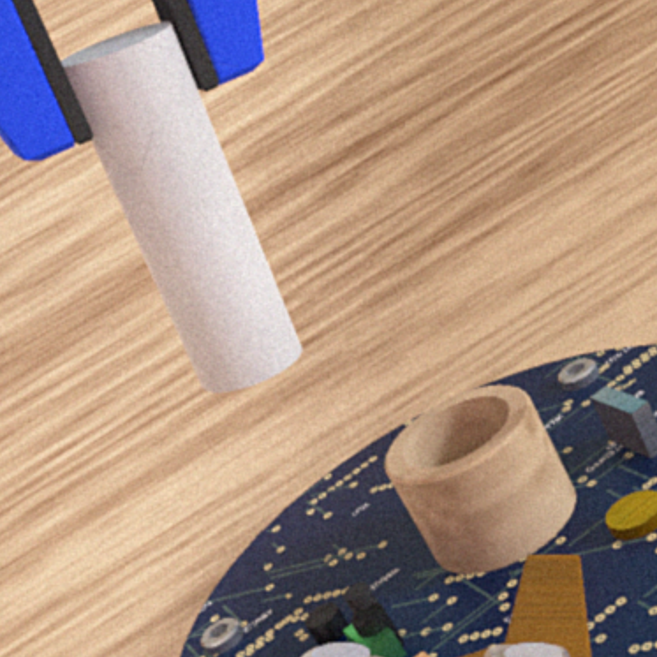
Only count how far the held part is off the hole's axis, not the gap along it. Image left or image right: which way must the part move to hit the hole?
Image right
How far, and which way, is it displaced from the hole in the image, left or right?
18 mm left
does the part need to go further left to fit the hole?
no
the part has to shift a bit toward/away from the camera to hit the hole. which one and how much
toward, 9 mm
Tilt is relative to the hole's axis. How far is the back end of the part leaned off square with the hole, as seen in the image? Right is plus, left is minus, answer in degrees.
8°
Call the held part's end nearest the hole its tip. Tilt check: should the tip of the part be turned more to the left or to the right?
right
